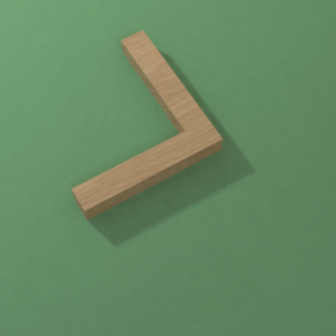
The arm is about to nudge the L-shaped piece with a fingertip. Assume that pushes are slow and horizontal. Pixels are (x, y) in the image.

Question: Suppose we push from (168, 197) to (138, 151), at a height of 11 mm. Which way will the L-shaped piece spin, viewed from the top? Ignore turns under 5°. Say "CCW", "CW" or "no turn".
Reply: CW
